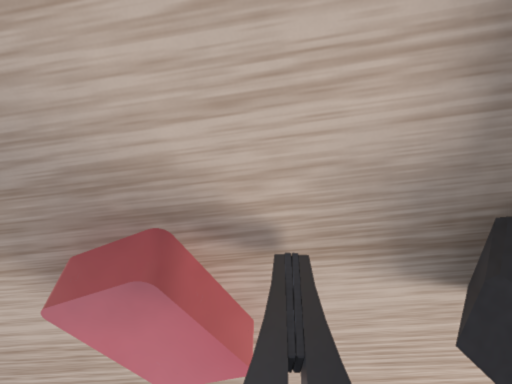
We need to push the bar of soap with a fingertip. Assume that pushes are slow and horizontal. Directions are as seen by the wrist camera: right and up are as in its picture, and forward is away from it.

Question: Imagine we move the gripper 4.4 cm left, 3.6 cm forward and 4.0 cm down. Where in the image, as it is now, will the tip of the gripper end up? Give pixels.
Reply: (188, 331)

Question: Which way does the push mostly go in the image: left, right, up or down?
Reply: left

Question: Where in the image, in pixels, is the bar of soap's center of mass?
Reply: (163, 319)

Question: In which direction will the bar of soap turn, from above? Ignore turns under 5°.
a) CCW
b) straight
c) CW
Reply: c

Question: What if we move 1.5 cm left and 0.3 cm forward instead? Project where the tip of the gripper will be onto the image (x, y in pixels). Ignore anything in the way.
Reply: (250, 261)

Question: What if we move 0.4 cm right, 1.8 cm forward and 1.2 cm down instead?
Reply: (295, 282)

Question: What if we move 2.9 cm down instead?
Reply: (290, 343)
